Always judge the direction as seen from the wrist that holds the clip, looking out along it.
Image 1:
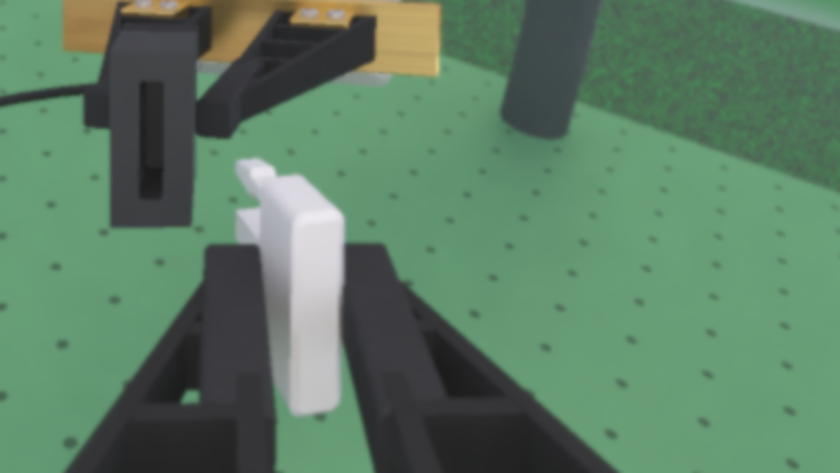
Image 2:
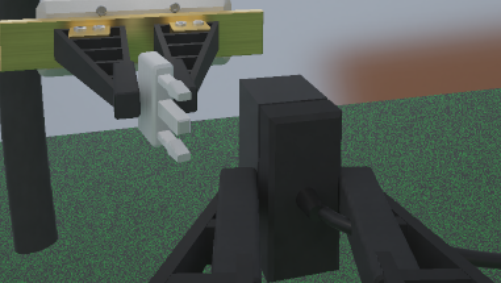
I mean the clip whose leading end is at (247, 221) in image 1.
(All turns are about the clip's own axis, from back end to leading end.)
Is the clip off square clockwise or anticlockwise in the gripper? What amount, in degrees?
0°

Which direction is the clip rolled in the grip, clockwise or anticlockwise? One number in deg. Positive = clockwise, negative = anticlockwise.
0

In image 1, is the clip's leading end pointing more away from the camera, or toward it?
Away
